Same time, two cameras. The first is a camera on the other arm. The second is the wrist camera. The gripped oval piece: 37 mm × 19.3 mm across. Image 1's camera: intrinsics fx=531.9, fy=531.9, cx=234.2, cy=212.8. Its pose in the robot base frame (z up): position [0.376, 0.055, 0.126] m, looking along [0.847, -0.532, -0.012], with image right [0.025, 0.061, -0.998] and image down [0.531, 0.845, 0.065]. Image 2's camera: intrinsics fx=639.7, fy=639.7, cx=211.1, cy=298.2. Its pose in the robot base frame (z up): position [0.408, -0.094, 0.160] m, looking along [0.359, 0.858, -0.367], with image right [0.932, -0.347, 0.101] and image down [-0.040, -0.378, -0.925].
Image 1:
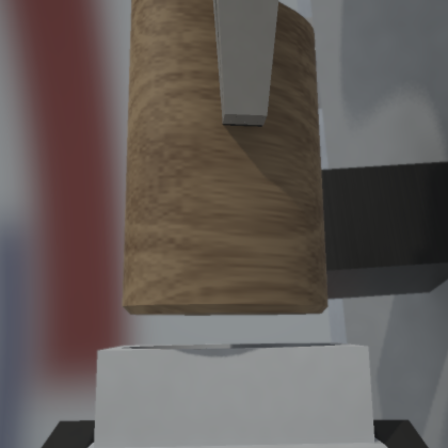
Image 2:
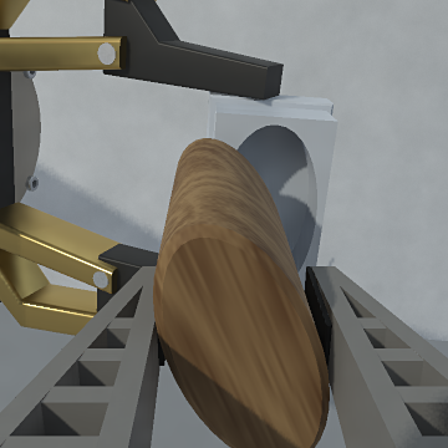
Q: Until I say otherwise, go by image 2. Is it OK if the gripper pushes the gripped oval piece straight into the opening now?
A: No. Twist the gripped oval piece 27° clockwise, as seen from its back end. Shift the gripped oval piece 0.0071 m right and 0.0020 m away from the camera. Then push it straight in.
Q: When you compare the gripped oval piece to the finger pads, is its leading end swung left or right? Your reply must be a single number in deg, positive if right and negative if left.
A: 0
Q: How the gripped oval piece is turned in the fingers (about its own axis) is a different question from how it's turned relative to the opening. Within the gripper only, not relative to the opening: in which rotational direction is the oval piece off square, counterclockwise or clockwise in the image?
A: Counterclockwise
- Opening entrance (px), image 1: (232, 345)
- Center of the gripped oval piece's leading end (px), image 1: (232, 314)
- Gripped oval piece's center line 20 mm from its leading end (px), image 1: (230, 196)
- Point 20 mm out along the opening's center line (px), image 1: (230, 234)
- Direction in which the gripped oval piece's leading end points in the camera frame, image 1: [0.01, 0.98, -0.21]
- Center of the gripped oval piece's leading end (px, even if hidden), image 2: (231, 223)
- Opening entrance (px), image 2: (266, 218)
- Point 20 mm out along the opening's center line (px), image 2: (274, 251)
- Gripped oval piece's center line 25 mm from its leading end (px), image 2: (236, 269)
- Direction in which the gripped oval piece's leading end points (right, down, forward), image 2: [0.00, -0.42, 0.91]
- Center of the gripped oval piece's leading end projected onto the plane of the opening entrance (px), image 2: (231, 215)
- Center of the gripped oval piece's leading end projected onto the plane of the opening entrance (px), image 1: (232, 347)
